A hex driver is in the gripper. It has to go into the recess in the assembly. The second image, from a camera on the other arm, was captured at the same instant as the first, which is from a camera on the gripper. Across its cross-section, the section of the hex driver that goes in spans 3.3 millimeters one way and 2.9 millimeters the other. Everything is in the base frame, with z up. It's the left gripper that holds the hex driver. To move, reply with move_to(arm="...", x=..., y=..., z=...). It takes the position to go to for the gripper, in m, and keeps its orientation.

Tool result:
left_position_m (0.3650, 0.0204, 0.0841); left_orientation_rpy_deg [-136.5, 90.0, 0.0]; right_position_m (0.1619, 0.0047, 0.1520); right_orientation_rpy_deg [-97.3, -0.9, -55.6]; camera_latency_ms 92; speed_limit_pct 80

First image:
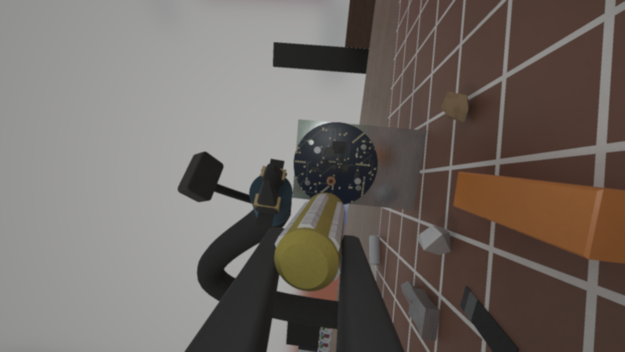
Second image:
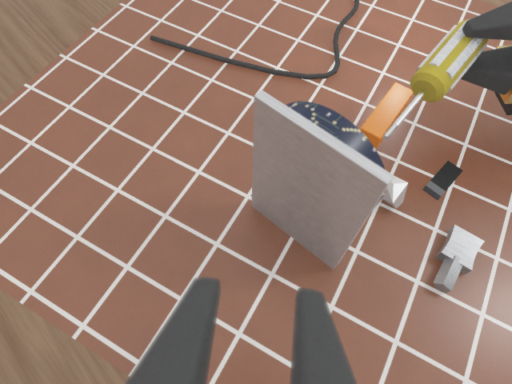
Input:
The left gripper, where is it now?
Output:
(0.3650, 0.0204, 0.0841)
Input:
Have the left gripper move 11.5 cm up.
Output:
move_to(arm="left", x=0.3650, y=0.0204, z=0.1991)
